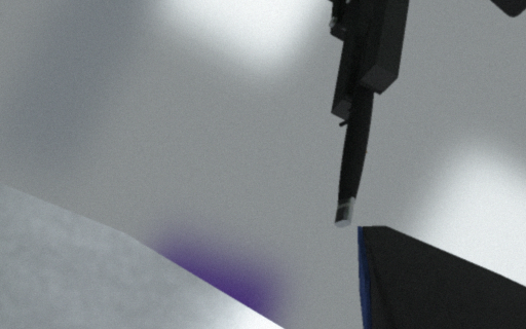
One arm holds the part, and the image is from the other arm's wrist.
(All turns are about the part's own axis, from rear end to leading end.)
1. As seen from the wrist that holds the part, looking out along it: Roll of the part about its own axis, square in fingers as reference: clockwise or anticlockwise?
Anticlockwise
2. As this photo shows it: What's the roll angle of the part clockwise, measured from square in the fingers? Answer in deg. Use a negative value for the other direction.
+18
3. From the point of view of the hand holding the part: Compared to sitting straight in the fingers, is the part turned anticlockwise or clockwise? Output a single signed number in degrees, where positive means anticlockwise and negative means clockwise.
+18
